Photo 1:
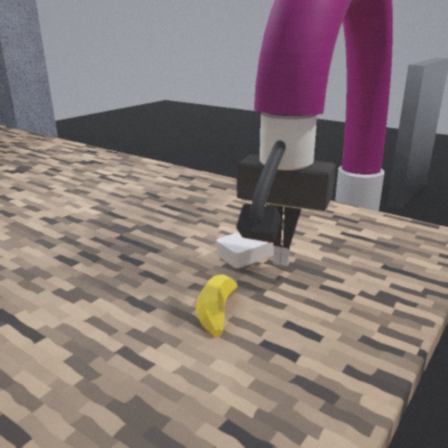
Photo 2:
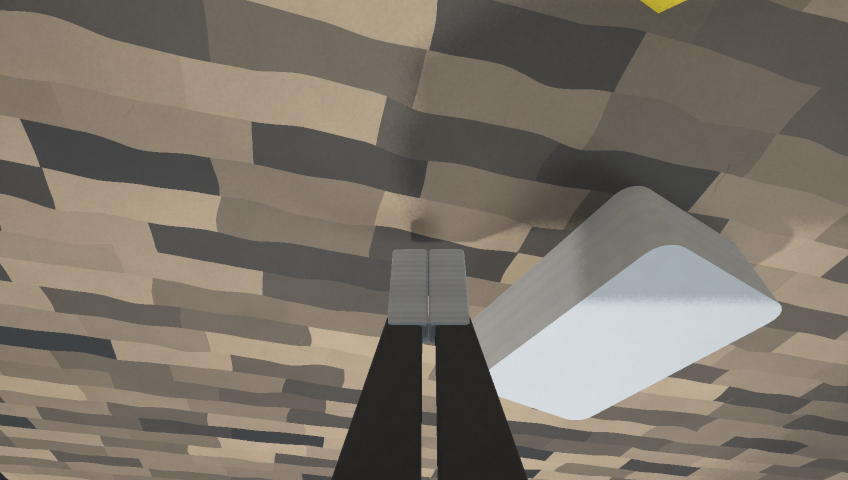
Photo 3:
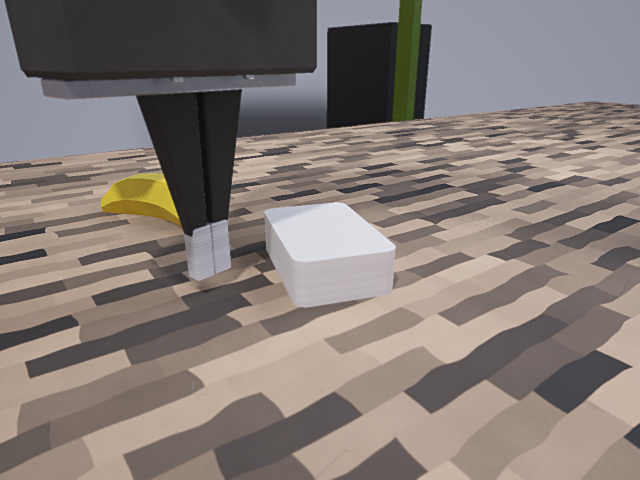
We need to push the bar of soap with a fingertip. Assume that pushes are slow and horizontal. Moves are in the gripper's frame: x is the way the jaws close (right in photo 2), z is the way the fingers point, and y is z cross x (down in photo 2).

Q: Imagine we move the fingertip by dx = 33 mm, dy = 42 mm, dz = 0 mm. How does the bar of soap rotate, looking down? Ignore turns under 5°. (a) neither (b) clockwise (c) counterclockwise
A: c

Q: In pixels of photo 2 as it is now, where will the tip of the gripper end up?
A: (523, 344)

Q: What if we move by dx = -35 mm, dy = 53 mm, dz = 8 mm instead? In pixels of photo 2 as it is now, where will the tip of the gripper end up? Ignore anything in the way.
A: (334, 342)

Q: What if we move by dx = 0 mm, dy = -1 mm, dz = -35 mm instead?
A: (428, 368)
